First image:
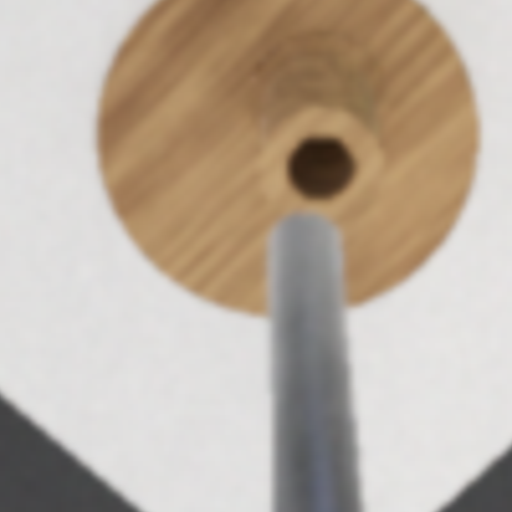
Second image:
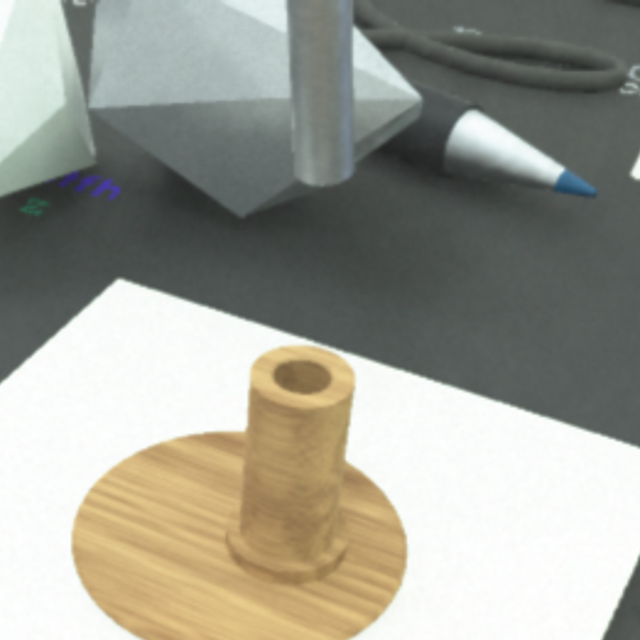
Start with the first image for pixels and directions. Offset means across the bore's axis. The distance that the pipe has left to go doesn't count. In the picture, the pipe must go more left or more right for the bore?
More right

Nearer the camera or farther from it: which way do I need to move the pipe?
Farther from it.

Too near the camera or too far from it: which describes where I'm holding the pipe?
Too near the camera.

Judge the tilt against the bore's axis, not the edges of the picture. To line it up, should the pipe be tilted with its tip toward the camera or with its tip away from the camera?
Tilt it 8° with its tip away from the camera.
